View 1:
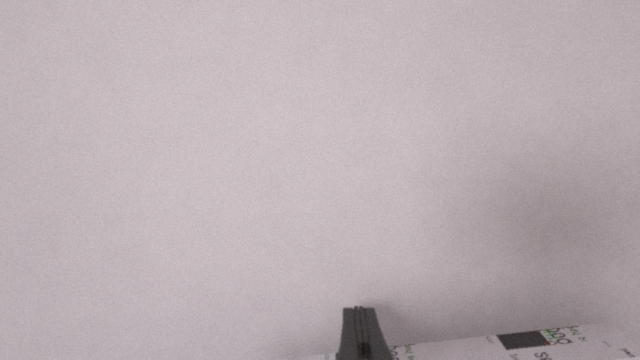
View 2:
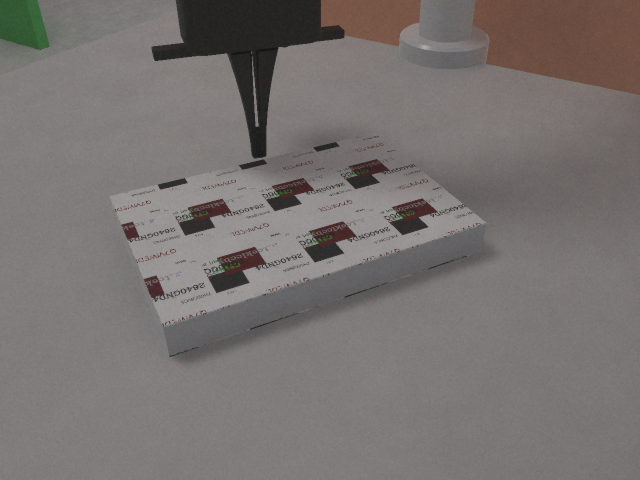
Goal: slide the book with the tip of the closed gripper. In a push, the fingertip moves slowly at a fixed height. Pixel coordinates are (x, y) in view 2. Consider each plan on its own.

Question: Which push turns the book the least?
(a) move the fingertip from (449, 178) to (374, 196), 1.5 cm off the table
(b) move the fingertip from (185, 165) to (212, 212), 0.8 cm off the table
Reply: (a)

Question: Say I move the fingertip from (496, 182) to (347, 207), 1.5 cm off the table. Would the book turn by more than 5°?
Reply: No.

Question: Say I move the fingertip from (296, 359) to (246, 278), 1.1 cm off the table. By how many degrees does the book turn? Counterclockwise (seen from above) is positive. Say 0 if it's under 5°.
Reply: -11

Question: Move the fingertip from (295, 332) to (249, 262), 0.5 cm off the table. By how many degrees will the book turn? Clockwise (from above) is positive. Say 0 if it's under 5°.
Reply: 17

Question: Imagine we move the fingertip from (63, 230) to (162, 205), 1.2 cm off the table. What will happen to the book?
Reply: It slides, and turns clockwise by about 10° (seen from above).

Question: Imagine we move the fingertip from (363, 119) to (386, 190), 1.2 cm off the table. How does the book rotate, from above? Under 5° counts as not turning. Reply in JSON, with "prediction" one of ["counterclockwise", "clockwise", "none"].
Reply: {"prediction": "clockwise"}

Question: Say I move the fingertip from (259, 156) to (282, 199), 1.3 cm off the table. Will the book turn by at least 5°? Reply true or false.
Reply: false

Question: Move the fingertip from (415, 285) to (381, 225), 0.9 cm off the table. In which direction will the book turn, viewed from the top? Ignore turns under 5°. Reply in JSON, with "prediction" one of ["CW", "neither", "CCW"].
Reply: {"prediction": "CCW"}

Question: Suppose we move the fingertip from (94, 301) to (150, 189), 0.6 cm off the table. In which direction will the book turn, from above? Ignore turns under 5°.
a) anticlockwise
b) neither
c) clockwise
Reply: c

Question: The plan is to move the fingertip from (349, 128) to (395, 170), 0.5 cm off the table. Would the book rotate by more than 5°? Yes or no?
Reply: Yes

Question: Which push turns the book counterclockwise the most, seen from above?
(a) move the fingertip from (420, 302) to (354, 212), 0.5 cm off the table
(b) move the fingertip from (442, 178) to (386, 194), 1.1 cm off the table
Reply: (a)
